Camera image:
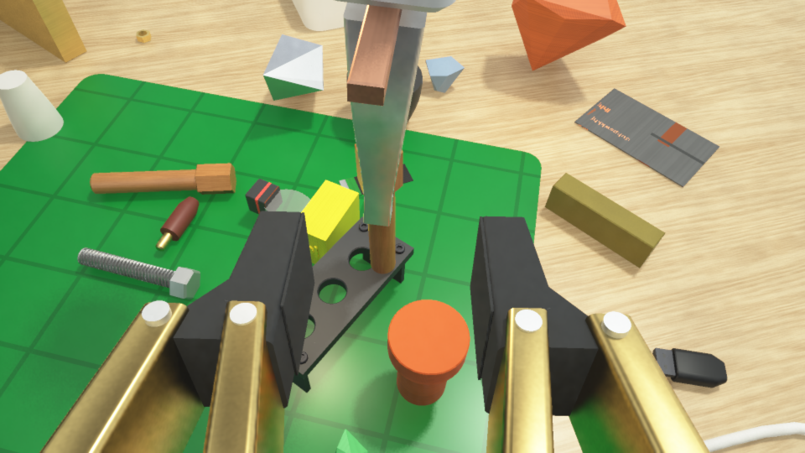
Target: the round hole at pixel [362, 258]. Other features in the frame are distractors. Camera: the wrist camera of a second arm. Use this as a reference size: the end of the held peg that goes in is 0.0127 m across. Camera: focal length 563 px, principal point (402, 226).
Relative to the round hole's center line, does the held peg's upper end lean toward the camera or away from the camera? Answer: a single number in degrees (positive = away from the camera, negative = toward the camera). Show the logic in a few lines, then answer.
Bottom at (383, 264)
30 mm back along its center line: (381, 229)
If it were straight, that would be at (383, 229)
The difference has a component of 0.2 px away from the camera
At about 1.72 px/mm, that's 0.2 / 1.72 = 0.1 mm
Its upper end leans asin(0.1 / 30) = 0° that way
So: 0

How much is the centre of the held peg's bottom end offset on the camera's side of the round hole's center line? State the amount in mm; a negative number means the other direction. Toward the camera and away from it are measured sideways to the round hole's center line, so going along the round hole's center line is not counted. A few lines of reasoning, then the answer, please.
Bottom at (383, 264), round hole at (362, 258)
Gap along the axis ≈ 0.7 mm
Pushed straight in, it lands at (383, 265)
Its miss has a component of 6.8 px toward the camera
Scale that way ≈ 1.63 px/mm
Offset = 6.8 / 1.63 = 4.2 mm
So: 4.2

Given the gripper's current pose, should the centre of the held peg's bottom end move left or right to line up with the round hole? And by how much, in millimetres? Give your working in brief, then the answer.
Bottom at (383, 264), round hole at (362, 258)
Gap along the axis ≈ 0.7 mm
Pushed straight in, it lands at (383, 265)
Its miss has a component of 20.8 px right
Scale that way ≈ 1.95 px/mm
Offset = 20.8 / 1.95 = 10.7 mm
So: Left, 10.7 mm

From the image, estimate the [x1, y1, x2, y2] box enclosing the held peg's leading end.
[372, 255, 393, 273]

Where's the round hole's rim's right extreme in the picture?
(375, 258)

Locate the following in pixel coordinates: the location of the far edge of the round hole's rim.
(362, 247)

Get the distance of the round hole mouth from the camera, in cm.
29.1 cm

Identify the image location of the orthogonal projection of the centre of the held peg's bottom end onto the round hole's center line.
(362, 257)
